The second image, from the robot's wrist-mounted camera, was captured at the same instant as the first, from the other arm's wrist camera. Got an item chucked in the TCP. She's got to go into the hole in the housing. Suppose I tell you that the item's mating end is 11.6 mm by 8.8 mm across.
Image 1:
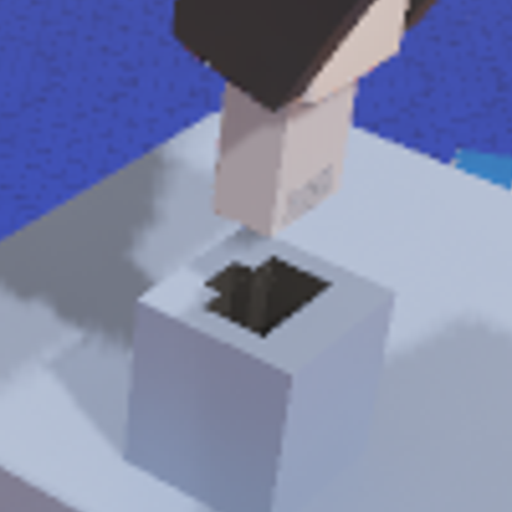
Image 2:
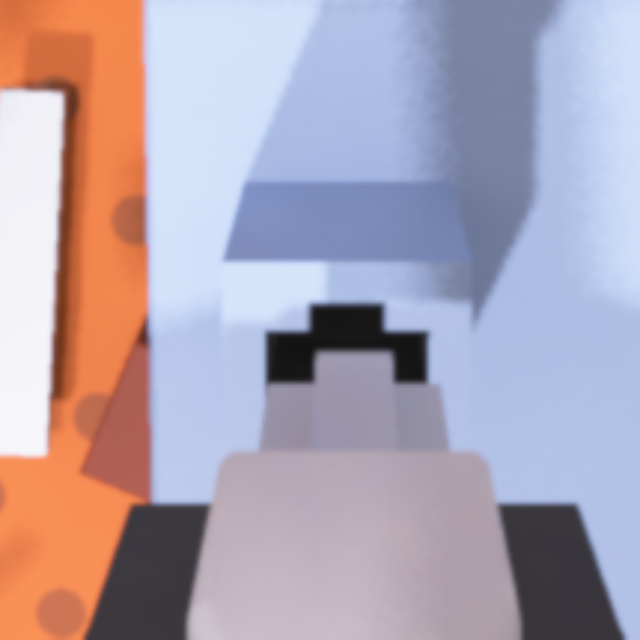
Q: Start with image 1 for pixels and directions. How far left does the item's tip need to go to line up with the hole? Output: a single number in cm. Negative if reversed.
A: 0.0
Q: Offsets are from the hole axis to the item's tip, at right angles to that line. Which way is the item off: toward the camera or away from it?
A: Away from the camera, 1 mm.
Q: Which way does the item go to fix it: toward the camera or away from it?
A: Toward the camera, 1 mm.
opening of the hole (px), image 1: (268, 295)
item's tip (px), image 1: (275, 203)
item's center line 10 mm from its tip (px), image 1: (289, 107)
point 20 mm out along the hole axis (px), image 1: (294, 111)
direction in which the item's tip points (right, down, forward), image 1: [-0.07, 0.78, 0.62]
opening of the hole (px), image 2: (346, 378)
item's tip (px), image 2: (354, 429)
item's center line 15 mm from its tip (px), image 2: (354, 555)
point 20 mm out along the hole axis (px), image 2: (344, 524)
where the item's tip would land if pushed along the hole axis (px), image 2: (354, 366)
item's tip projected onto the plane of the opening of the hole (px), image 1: (264, 289)
